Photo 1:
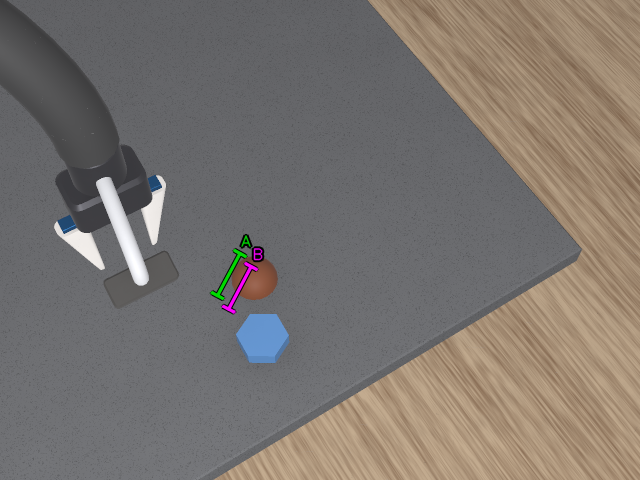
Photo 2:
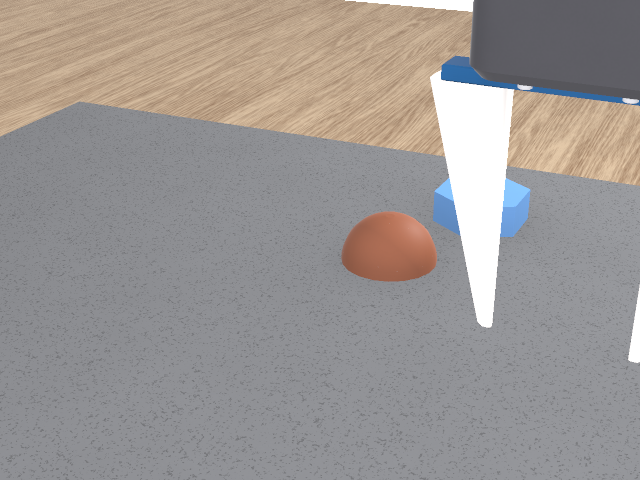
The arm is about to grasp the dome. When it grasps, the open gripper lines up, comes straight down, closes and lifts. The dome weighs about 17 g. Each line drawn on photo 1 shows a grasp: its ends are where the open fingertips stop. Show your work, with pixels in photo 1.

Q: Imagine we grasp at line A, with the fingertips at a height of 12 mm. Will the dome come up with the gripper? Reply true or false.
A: Open fingertips: [217, 295] and [240, 253]
Way in: clear.
Between the pads: nothing. They close 1 mm to the side of it.
Answer: false
